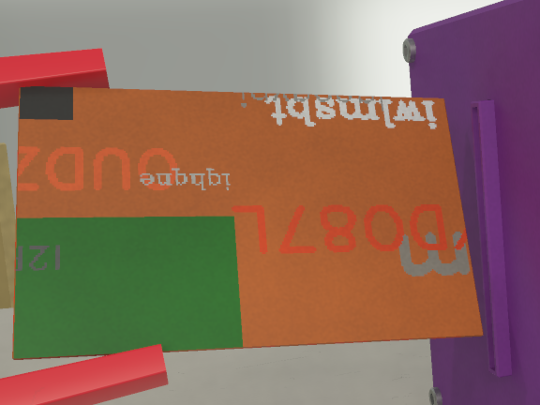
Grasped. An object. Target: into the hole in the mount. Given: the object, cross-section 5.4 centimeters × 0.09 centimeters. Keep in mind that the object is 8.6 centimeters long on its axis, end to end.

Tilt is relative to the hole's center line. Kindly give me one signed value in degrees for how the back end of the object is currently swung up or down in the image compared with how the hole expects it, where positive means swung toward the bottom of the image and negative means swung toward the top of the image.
-5°

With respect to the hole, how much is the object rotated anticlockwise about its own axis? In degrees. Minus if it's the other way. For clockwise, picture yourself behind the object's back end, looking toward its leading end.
29

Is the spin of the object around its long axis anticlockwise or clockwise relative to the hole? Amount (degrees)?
anticlockwise, 29°

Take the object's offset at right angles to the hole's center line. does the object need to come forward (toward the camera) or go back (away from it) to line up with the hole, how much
back, 1.9 mm

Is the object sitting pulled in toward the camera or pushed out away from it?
Pulled in toward the camera, 1.9 mm.

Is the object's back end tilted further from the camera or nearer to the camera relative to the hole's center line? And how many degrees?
nearer, 1°
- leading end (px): [462, 211]
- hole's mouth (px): [483, 240]
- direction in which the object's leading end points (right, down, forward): [0.95, -0.01, 0.31]
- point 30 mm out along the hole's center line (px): [345, 257]
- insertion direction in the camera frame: [0.95, -0.11, 0.30]
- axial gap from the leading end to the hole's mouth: 4.6 mm
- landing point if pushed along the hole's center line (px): [483, 209]
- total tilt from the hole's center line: 6°
